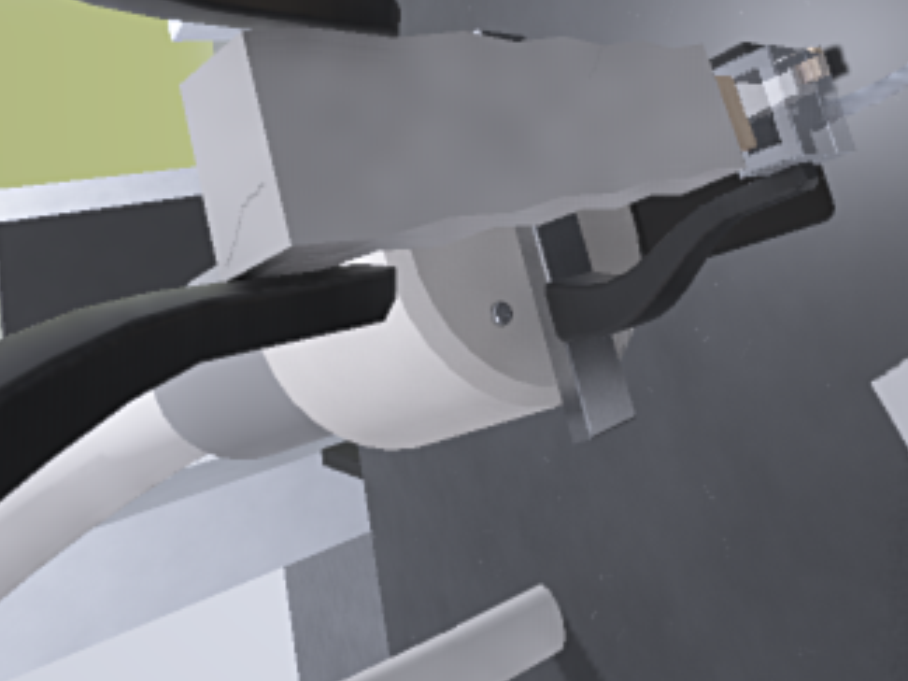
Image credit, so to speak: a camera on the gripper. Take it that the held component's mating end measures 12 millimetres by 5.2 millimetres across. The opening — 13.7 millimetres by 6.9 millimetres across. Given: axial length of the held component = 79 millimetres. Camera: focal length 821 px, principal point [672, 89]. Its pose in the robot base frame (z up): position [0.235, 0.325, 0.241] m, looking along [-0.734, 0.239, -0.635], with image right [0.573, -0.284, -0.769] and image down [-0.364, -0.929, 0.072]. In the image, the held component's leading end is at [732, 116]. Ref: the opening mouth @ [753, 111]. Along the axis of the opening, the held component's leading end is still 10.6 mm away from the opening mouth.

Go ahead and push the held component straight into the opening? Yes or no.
No. Swing the held component's tail end 3 deg toward the top of the picture, pivoting on its leading end. Shift the held component 1 mm toward the top of the picture and 2 mm further from the camera. Then guide it straight in.
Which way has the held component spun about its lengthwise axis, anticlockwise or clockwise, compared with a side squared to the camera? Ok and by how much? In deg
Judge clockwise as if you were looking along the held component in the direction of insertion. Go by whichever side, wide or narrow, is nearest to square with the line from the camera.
anticlockwise, 17 deg
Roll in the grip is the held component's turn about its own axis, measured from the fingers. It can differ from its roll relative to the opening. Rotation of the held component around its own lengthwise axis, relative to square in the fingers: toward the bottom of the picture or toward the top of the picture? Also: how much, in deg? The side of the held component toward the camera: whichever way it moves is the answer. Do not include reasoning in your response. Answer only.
up, 19 deg
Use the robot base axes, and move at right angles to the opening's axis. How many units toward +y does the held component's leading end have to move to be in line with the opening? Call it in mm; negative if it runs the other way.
+2
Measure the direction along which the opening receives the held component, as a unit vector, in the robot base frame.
[-0.28, 0.00, -0.96]
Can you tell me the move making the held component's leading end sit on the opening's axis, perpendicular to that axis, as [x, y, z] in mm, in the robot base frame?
[-1.7, 1.6, 0.5]
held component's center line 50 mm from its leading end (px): [500, 136]
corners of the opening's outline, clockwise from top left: [725, 81], [757, 67], [781, 142], [748, 155]
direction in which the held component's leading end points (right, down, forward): [0.57, -0.02, 0.82]
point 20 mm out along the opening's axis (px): [688, 110]
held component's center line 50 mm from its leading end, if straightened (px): [498, 113]
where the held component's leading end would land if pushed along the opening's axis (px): [764, 116]
